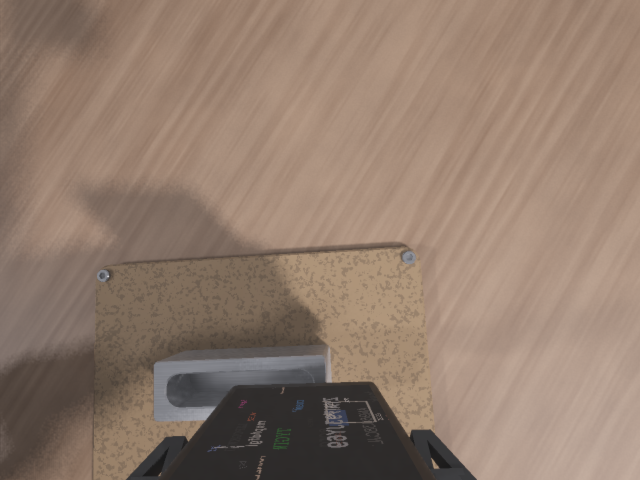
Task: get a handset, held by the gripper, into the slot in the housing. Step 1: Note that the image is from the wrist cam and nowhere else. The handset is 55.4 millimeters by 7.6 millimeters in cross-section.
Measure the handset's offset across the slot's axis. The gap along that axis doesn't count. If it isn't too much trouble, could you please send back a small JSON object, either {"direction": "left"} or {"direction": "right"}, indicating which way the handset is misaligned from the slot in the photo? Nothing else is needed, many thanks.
{"direction": "right"}
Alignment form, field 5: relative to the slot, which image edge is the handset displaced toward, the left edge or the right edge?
Right edge
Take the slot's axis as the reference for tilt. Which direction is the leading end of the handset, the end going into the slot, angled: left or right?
left
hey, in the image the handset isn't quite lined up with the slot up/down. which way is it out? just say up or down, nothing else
up
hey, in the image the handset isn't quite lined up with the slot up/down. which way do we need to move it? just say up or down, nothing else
down
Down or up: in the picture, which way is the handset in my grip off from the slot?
up
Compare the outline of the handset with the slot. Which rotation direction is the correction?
Counterclockwise
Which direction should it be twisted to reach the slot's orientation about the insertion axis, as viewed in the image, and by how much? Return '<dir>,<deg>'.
counterclockwise,1.7
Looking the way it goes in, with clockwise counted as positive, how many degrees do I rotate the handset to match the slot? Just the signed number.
-1.7
